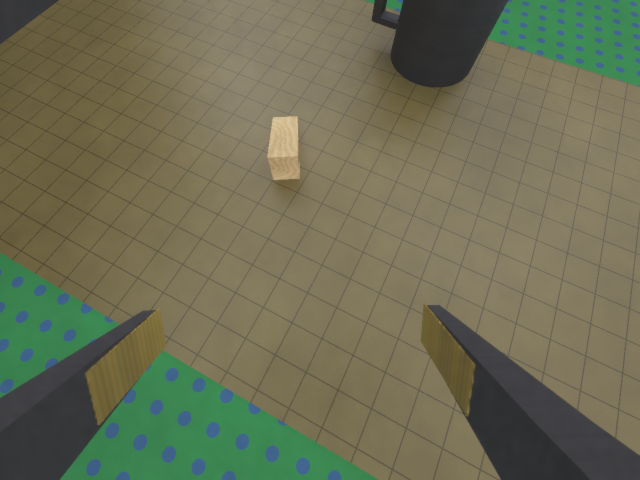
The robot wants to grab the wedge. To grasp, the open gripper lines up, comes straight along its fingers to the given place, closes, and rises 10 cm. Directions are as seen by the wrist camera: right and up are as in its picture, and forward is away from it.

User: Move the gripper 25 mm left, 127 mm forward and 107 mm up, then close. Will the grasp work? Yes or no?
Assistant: Yes

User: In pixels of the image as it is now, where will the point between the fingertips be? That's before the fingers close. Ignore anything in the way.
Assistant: (277, 152)
